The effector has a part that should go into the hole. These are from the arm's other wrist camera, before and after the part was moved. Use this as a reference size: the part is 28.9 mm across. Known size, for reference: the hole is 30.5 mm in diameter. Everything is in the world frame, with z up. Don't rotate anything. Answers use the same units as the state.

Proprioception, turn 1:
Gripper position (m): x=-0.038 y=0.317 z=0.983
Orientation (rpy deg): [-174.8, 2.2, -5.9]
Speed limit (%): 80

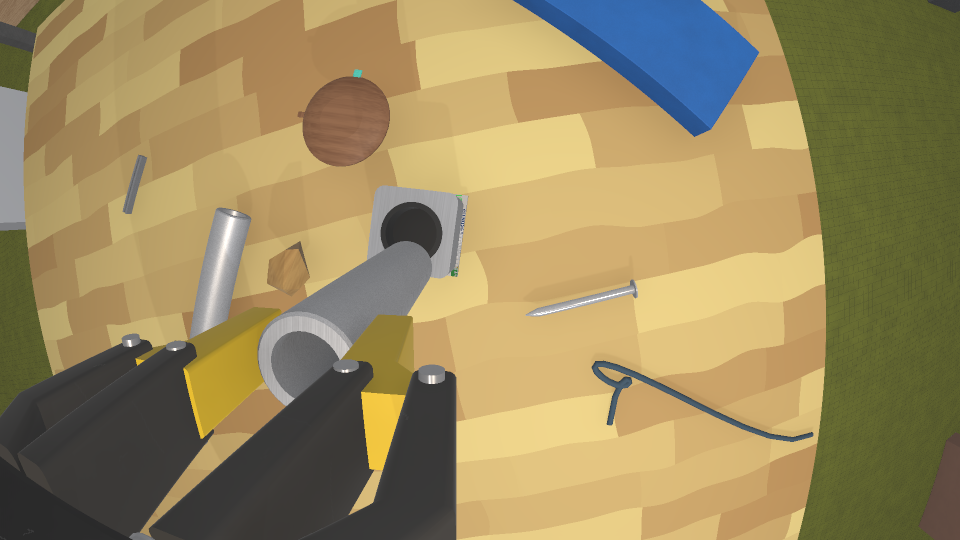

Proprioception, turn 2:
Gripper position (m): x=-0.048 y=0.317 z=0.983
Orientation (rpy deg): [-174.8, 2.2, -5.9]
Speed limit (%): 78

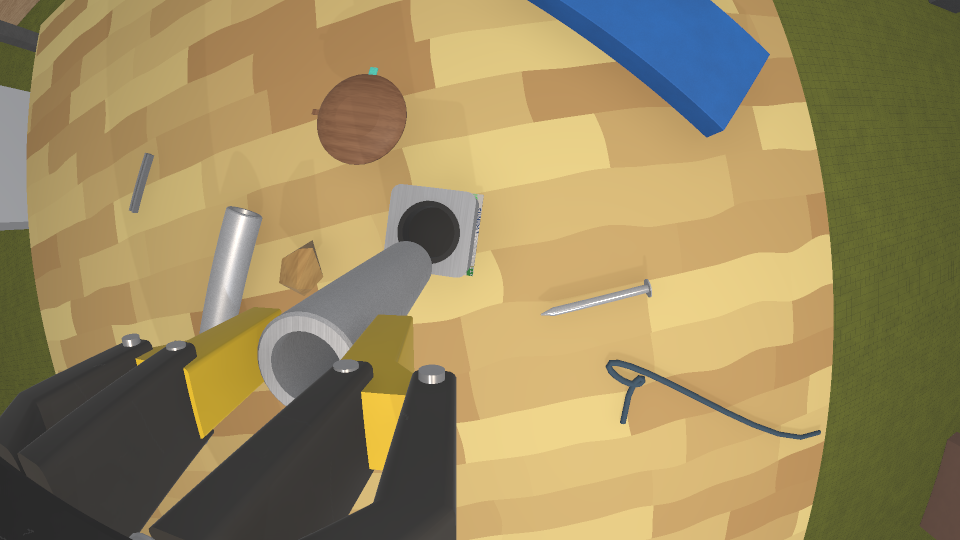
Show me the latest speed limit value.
78%
